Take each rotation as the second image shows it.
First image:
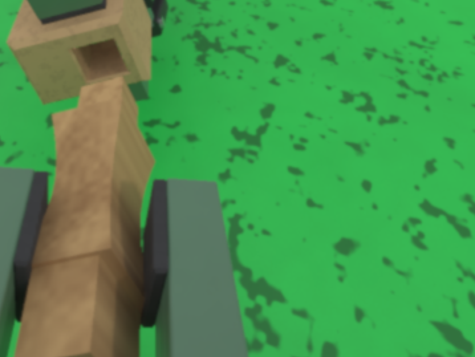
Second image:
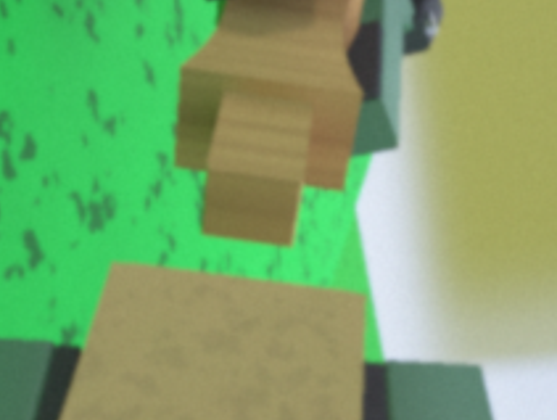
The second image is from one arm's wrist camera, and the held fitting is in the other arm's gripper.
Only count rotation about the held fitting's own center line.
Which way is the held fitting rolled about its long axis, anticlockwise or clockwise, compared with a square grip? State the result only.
Clockwise
